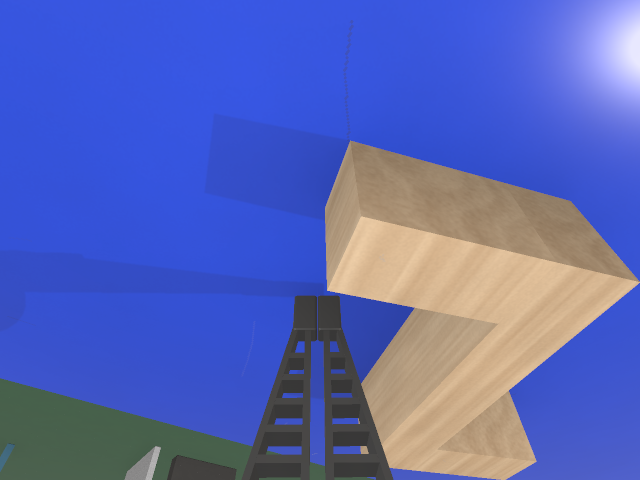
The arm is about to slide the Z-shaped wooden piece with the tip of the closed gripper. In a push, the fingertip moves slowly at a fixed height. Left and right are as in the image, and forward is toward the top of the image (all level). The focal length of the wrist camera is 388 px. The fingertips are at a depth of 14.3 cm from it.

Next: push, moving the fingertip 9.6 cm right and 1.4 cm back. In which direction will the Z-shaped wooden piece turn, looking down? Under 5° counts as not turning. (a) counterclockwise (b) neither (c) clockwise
c

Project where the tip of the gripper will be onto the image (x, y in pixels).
(563, 322)

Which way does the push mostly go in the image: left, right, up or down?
right
